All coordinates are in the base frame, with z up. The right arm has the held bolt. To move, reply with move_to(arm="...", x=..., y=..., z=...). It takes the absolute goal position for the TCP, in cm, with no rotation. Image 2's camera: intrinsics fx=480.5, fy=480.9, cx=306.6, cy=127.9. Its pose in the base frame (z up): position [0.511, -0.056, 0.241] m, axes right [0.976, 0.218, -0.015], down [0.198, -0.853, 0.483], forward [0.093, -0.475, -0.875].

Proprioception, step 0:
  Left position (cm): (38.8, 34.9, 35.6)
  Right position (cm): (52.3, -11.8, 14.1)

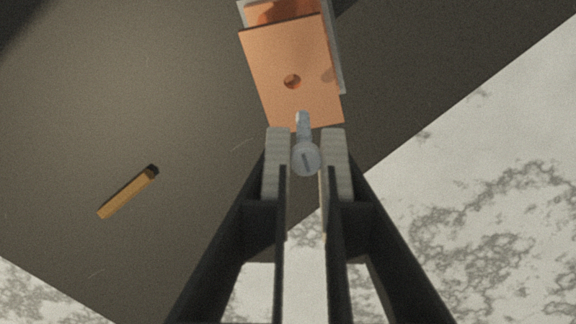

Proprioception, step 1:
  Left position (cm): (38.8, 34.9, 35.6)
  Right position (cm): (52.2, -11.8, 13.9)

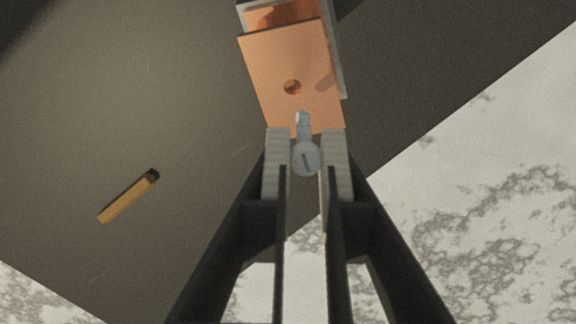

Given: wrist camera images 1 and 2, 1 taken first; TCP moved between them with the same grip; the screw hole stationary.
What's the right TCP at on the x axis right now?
52.2 cm
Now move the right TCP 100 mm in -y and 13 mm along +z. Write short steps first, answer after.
Now at (52.2, -11.8, 13.9)
Move by (0.0, -10.0, 1.3)
x: 52.2 + 0.0 = 52.2
y: -11.8 - 10.0 = -21.8
z: 13.9 + 1.3 = 15.2
So: move_to(arm="right", x=52.2, y=-21.8, z=15.2)
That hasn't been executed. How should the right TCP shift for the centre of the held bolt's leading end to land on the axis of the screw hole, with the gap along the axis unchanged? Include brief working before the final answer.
Now at (52.2, -11.8, 13.9)
Move by (-0.4, 0.3, 0.1)
x: 52.2 - 0.4 = 51.8
y: -11.8 + 0.3 = -11.5
z: 13.9 + 0.1 = 14.0
So: move_to(arm="right", x=51.8, y=-11.5, z=14.0)
